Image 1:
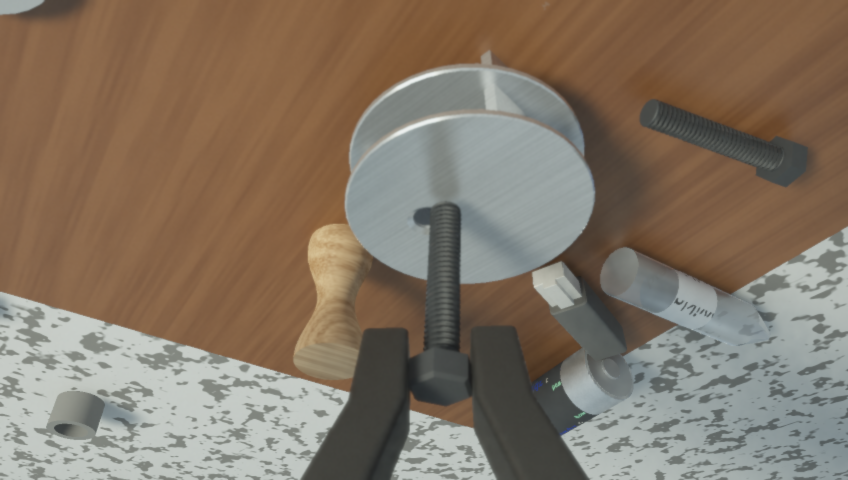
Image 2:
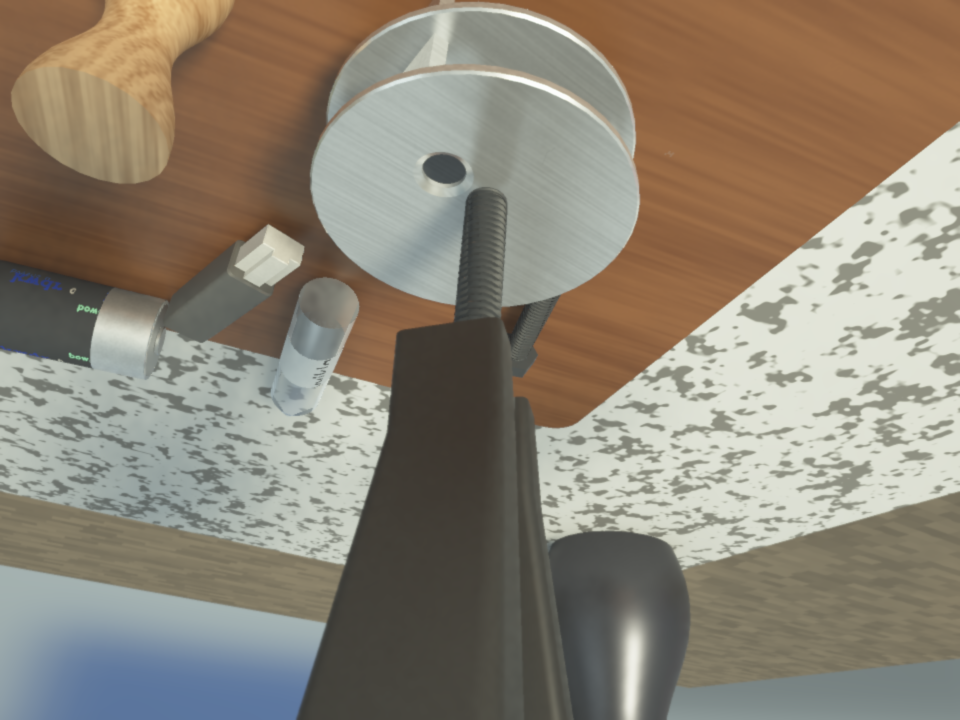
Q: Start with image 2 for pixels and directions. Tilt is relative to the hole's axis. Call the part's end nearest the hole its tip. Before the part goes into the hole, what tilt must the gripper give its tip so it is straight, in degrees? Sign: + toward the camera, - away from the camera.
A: +2.9°
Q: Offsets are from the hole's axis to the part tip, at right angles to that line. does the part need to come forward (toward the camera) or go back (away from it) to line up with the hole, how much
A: forward, 2 mm
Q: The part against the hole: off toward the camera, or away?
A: away
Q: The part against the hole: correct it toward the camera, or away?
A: toward the camera
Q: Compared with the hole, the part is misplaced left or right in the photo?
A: Right
